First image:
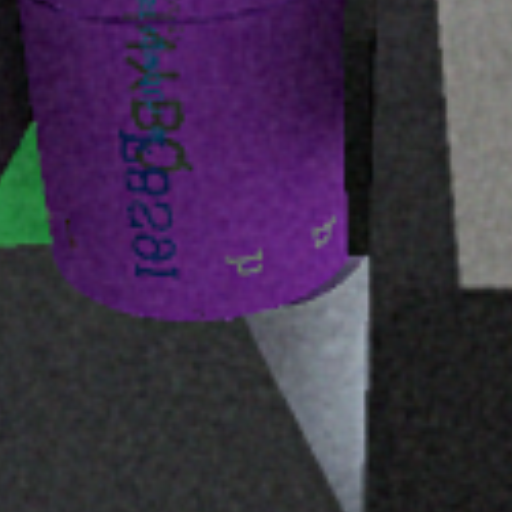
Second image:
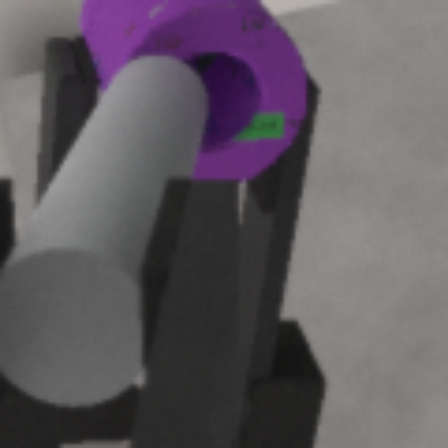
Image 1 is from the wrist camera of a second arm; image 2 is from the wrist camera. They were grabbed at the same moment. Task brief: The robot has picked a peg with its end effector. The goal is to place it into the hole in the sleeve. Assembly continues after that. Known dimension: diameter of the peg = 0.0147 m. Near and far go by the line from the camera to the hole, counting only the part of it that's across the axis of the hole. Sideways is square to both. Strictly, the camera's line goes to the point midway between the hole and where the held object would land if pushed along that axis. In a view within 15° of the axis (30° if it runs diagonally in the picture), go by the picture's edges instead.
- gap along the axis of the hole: 2.4 mm
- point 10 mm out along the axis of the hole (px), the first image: [212, 318]
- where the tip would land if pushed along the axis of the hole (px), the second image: [154, 98]
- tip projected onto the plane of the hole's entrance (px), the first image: [296, 233]
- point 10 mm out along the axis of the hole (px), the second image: [227, 127]
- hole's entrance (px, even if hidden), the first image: [205, 234]
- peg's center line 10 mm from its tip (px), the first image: [329, 326]
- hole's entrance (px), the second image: [212, 101]
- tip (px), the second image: [156, 105]
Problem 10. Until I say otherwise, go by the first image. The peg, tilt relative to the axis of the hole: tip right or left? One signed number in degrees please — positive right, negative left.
-17
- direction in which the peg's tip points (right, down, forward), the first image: [-0.29, -0.81, -0.52]
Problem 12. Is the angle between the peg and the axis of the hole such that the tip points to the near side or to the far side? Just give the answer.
near side
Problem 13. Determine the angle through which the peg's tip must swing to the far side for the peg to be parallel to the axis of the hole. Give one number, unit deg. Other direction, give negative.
5
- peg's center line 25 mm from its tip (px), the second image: [137, 152]
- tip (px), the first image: [297, 254]
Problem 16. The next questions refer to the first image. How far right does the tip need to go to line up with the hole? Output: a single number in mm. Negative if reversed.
-8.8
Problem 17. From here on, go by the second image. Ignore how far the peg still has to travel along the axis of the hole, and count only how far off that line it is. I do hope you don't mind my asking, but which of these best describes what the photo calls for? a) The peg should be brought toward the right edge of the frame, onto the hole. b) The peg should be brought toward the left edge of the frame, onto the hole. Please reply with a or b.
a
